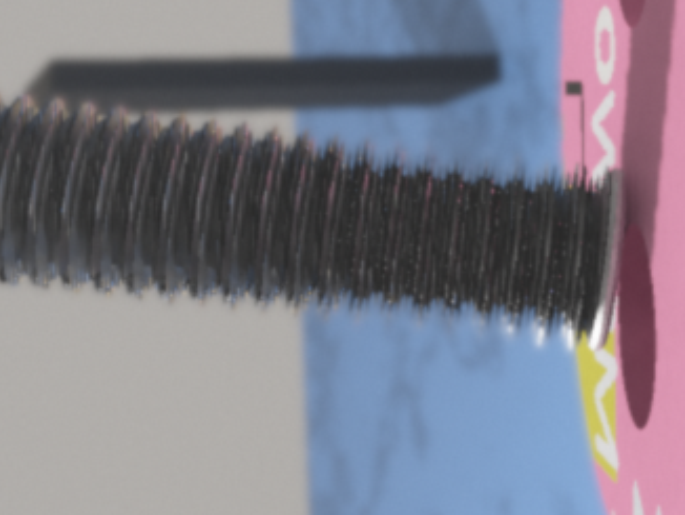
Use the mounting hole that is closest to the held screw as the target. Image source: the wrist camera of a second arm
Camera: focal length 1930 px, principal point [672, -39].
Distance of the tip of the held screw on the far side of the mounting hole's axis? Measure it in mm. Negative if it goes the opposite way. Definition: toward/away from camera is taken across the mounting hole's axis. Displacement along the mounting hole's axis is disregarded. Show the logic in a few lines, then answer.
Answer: Leading end at [613, 259], mounting hole at [636, 325]
Gap along the axis ≈ 1.1 mm
Pushed straight in, it lands at [630, 258]
Its miss has a component of 3.2 px away from the camera
Scale that way ≈ 2.93 px/mm
Offset = 3.2 / 2.93 = 1.1 mm
So: 1.1
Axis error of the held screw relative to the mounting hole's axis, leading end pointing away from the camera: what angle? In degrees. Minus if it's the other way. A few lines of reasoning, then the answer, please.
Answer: If it were straight, the held screw would be seen about 80° from end-on
It's seen about 85° from end-on
Its back end leans 85 - 80 = 5° away from the camera, so its leading end points toward the camera
So: -5
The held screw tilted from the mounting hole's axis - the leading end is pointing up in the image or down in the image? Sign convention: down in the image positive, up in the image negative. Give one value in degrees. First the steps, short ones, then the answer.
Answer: Leading end at [613, 259]
30 mm back along its center line: [133, 203]
If it were straight, that would be at [121, 275]
The difference has a component of 74.0 px up in the image
At about 16.59 px/mm, that's 74.0 / 16.59 = 4.5 mm
Its back end leans asin(4.5 / 30) = 9° that way, so its leading end points down in the image
So: 9
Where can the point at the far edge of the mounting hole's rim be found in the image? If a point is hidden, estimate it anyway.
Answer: [618, 324]
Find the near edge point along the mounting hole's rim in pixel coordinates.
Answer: [656, 326]
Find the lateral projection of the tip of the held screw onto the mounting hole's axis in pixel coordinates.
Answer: [619, 326]
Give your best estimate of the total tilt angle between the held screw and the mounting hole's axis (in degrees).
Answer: 10 degrees
